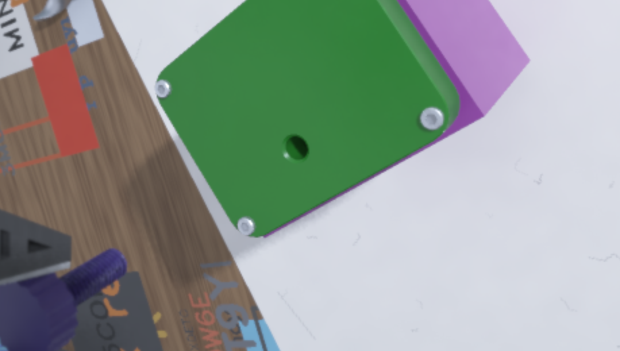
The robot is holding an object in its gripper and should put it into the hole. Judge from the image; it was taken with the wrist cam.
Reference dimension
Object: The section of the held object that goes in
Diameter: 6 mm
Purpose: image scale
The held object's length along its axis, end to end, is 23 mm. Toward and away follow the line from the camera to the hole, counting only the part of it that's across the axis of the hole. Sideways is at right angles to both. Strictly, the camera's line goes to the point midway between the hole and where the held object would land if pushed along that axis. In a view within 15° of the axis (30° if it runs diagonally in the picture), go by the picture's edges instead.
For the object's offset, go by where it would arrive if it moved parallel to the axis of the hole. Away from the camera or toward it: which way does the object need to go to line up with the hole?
away

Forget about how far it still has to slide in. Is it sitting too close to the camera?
Yes

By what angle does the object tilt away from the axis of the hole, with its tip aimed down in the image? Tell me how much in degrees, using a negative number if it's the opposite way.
0

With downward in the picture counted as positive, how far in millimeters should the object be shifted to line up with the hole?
-0.7 mm

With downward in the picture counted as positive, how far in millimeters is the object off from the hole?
+0.7 mm
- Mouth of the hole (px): [295, 148]
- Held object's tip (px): [116, 262]
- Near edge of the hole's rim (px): [304, 143]
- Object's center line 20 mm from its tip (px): [34, 312]
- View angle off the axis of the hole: 30°
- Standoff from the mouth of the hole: 81.9 mm
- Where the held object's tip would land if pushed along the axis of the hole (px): [299, 149]
